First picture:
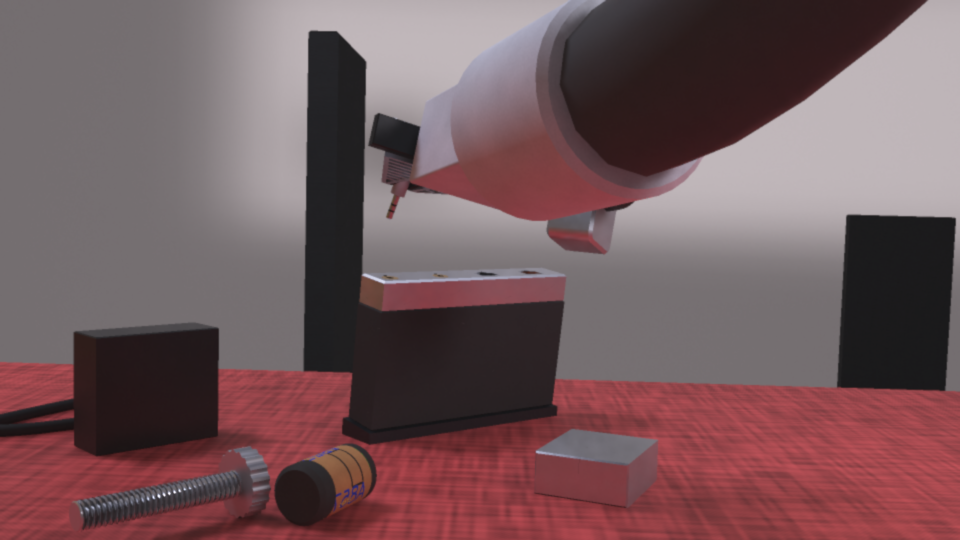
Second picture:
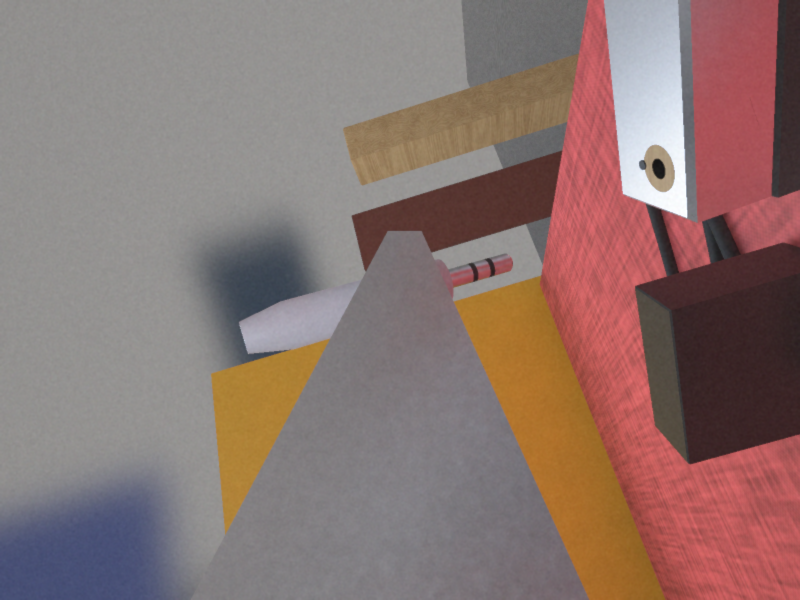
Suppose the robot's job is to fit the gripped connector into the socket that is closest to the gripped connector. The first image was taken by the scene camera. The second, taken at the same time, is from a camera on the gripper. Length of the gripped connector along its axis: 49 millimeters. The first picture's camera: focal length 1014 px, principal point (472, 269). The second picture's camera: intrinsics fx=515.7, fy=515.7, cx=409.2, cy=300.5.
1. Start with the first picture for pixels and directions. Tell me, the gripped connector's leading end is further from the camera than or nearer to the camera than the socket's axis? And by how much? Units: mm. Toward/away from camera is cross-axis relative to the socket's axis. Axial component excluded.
nearer, 6.2 mm
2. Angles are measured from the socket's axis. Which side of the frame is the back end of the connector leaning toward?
Right
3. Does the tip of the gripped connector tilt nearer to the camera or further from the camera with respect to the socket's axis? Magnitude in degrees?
further, 5°
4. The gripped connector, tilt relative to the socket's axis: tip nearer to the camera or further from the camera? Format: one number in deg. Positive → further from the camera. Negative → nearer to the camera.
+5
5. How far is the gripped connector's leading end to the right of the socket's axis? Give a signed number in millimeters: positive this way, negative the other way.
-3.6
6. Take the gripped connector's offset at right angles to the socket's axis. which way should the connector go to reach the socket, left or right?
right
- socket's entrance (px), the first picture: (390, 277)
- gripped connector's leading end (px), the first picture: (388, 218)
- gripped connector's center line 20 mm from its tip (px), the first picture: (401, 184)
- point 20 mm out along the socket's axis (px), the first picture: (393, 241)
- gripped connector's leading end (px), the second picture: (509, 261)
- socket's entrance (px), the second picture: (658, 168)
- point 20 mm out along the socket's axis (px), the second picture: (562, 202)
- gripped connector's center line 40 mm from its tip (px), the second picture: (300, 321)
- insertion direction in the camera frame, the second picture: [0.94, -0.34, 0.06]
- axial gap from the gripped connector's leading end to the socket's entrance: 33.4 mm
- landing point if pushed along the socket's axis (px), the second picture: (671, 203)
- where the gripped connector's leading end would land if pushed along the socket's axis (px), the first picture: (383, 279)
